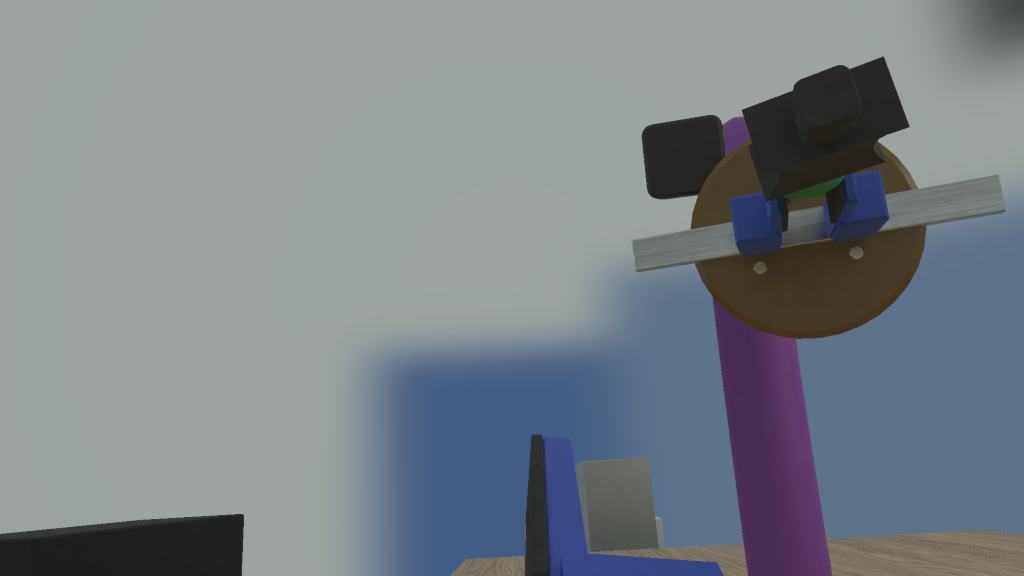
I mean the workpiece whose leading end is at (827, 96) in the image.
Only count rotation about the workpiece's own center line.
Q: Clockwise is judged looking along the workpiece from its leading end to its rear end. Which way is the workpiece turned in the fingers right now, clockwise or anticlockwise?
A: Anticlockwise
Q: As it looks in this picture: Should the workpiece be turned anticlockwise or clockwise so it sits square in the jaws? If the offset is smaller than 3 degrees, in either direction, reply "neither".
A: Clockwise
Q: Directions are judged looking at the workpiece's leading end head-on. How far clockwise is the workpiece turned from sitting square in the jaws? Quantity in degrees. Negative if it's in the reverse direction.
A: -8.4
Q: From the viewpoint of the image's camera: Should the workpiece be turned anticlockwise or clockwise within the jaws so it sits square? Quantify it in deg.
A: Clockwise, 8.4 degrees
